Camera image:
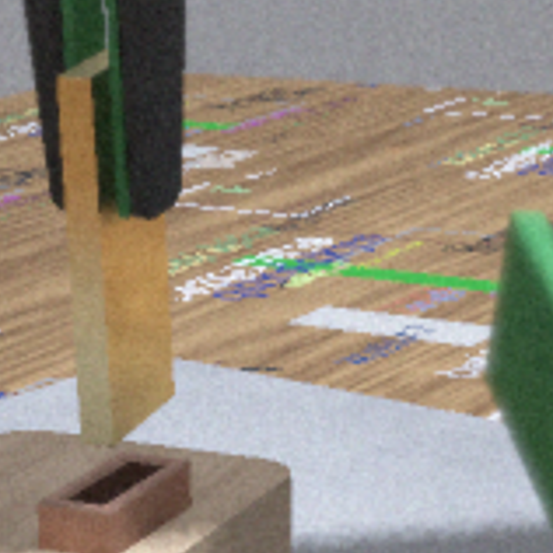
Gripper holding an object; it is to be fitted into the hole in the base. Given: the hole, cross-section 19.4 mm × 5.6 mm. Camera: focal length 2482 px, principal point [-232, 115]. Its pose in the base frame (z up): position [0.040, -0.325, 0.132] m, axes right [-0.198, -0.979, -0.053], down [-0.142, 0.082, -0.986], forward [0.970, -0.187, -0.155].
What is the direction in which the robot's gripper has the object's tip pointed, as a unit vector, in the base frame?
[0.10, -0.06, -0.99]

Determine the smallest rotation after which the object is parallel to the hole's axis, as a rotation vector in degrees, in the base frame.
[4, 6, 0]

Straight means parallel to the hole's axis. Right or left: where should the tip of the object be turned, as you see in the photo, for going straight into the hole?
left

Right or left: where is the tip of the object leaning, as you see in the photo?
right

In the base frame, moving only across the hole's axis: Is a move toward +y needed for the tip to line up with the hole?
Yes

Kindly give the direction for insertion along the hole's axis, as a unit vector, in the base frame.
[0.00, 0.00, -1.00]

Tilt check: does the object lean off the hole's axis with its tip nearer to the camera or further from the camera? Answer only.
Further

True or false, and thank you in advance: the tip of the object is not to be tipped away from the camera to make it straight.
True

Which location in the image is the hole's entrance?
[115, 479]

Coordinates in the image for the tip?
[128, 419]

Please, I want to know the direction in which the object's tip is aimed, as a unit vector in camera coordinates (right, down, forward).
[0.09, 0.96, 0.26]

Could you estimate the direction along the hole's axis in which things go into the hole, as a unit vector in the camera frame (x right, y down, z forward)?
[0.05, 0.99, 0.16]

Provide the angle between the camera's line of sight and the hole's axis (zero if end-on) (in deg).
72

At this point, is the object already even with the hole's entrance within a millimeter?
No

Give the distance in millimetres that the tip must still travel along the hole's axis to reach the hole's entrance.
8 mm

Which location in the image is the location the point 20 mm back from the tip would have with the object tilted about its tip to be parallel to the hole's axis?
[124, 268]

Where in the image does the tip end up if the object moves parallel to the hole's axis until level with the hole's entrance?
[130, 481]

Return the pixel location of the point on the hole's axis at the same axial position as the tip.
[113, 418]
